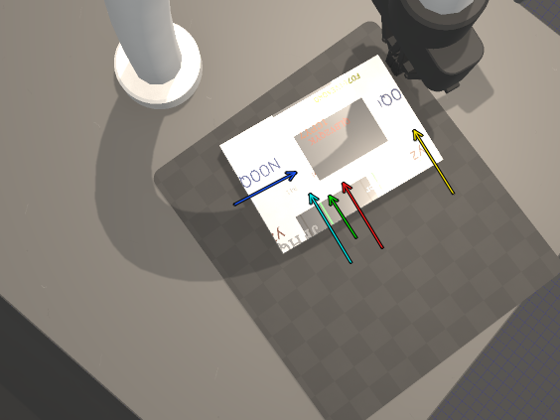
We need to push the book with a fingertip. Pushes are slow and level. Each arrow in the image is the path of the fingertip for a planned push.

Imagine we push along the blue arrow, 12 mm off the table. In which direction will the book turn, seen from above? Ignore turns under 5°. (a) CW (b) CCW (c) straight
c
